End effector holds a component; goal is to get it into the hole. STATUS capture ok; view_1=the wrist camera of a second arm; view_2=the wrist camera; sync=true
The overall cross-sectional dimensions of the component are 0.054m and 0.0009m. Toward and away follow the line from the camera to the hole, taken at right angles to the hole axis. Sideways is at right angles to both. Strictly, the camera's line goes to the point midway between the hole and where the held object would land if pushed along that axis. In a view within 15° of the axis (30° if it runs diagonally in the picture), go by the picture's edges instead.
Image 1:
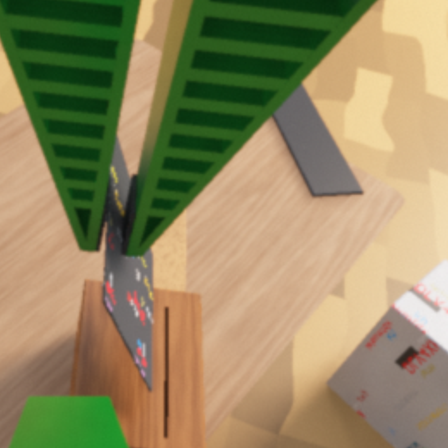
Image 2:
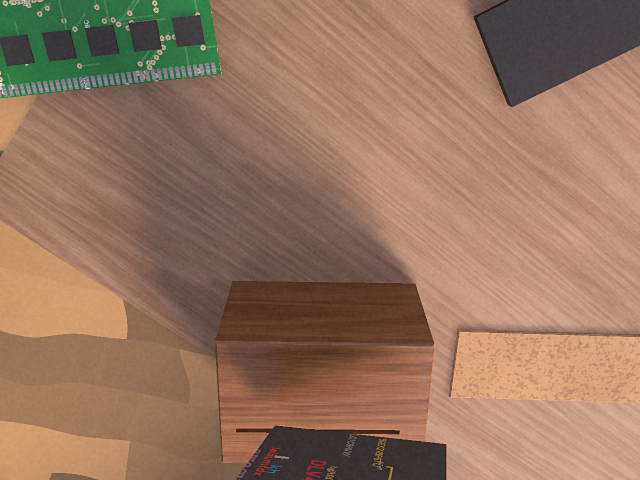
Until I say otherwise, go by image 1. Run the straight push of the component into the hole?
No. Swing the component's back end 13° right and 17° to the far side, pivoting on its tip. Shift the component 11.2 mm right and 9.9 mm to the near side. Then guide it straight in.
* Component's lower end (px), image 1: x=151, y=320
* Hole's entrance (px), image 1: x=166, y=367
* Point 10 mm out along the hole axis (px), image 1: x=171, y=355
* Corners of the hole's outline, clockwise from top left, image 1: x=164, y=307, x=169, y=308, x=168, y=436, x=163, y=436
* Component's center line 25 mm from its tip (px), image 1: x=142, y=294
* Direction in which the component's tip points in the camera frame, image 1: [0.24, 0.46, 0.85]
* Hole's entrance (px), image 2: x=317, y=431
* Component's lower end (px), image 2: x=358, y=435
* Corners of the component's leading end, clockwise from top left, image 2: x=279, y=425, x=441, y=443, x=441, y=446, x=279, y=428
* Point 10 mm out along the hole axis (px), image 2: x=317, y=452
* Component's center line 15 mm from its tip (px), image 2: x=351, y=455
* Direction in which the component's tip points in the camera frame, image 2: [0.20, -0.08, 0.98]
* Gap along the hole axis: 11.4 mm
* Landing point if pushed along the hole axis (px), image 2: x=356, y=412
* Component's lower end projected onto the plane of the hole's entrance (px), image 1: x=146, y=335
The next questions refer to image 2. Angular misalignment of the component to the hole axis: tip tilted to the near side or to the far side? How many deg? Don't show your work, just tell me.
18° to the far side
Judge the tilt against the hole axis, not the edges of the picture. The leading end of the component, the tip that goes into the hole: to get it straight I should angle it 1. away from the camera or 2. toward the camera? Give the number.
2
